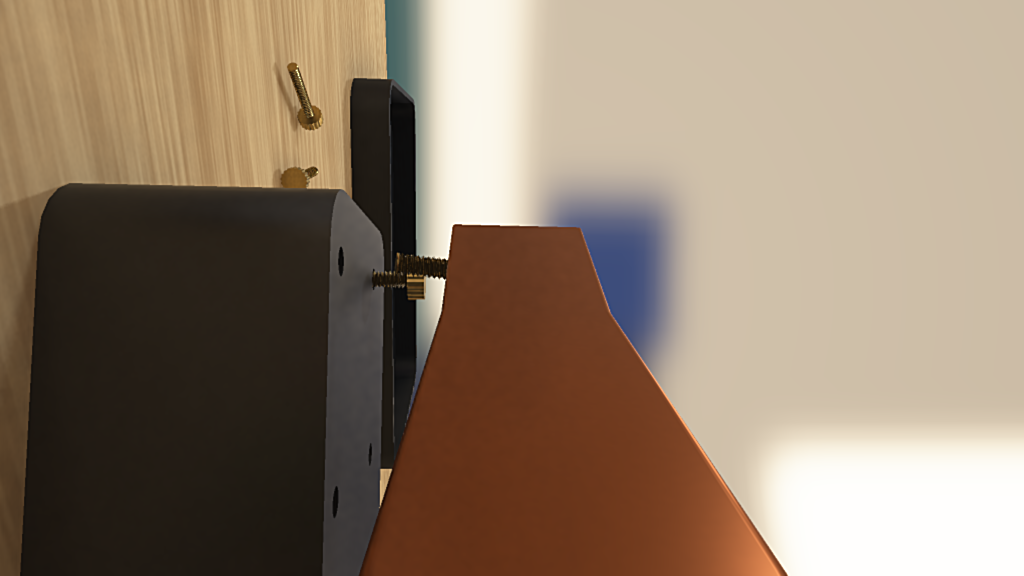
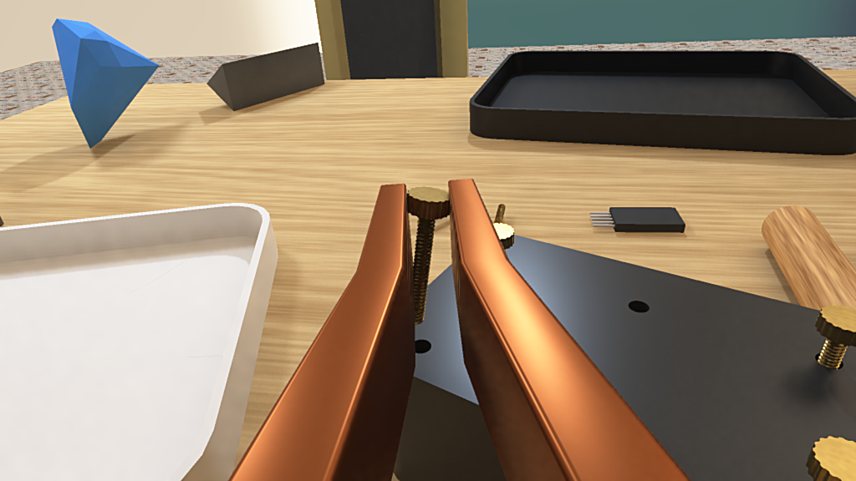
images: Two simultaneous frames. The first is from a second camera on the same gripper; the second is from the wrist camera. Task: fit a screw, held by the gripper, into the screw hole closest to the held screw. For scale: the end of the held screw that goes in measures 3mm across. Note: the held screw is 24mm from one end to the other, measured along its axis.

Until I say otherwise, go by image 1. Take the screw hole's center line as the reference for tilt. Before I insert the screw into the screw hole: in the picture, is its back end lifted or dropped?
Dropped
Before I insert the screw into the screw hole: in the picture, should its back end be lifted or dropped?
Lifted
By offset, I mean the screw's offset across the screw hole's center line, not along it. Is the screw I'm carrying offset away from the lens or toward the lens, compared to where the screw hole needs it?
It's offset toward the lens.
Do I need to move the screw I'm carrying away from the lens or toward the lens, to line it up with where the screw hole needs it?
I need to move it away from the lens.
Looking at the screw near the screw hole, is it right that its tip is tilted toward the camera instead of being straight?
Yes
